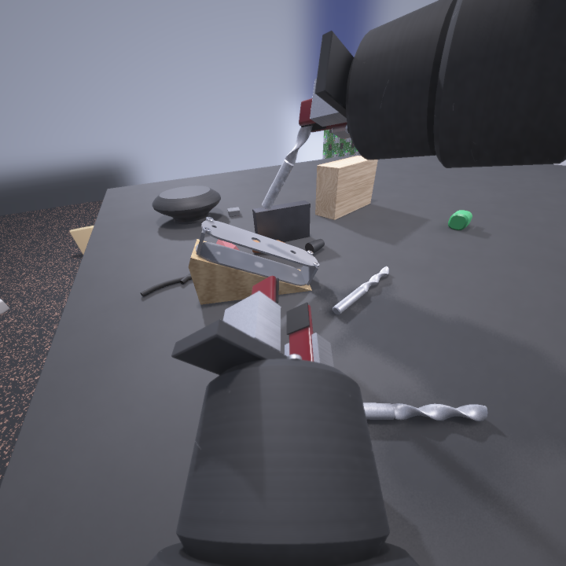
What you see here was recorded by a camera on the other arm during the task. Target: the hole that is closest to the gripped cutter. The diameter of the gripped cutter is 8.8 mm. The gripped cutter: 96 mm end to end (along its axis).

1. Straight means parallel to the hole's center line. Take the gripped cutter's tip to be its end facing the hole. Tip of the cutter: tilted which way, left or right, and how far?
6° to the left

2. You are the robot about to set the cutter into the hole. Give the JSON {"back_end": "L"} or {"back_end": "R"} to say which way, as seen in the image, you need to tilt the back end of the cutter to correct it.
{"back_end": "L"}

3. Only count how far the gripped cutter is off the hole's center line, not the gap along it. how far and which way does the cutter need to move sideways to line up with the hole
2.4 mm right

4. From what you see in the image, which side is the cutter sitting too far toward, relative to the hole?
The left

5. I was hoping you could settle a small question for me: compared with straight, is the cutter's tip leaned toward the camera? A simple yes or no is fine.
No
